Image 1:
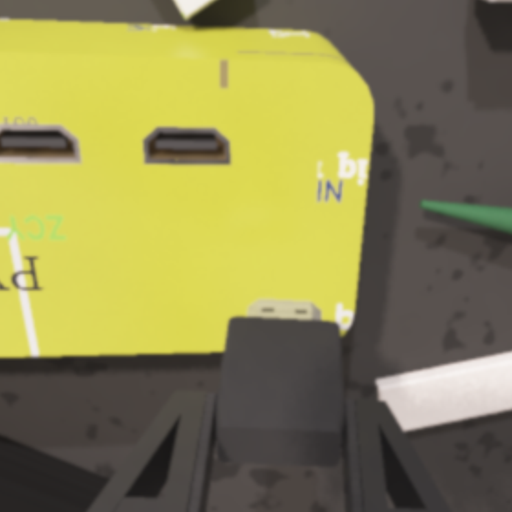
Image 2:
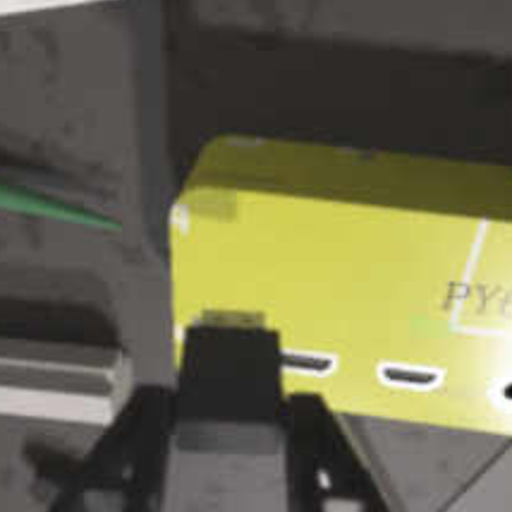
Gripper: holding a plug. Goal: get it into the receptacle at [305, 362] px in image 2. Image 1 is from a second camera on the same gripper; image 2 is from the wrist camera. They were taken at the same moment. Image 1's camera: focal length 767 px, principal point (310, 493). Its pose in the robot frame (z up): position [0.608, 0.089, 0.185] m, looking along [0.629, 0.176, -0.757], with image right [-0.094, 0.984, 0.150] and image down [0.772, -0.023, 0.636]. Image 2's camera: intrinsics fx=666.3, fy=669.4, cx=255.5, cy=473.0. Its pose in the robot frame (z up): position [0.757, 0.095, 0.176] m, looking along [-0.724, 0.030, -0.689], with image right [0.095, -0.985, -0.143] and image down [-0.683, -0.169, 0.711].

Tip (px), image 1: (284, 309)
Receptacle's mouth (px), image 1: (187, 146)
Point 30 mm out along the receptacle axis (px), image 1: (192, 202)
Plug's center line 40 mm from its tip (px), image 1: (279, 443)
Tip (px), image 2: (233, 318)
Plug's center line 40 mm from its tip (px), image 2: (228, 435)
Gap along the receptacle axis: 0.0197 m
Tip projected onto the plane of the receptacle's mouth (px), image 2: (246, 273)
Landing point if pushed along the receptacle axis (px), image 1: (273, 267)
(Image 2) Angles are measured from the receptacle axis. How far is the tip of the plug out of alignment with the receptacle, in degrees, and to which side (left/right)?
7.8 degrees, left
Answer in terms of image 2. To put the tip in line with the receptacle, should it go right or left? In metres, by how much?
Right, 0.0191 m
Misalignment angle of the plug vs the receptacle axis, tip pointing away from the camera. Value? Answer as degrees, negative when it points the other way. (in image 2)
+4.3
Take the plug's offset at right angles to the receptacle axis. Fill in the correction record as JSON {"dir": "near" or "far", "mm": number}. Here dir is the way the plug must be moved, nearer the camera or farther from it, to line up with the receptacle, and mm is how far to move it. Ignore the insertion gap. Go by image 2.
{"dir": "far", "mm": 21.8}
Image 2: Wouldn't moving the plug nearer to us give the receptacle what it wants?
No
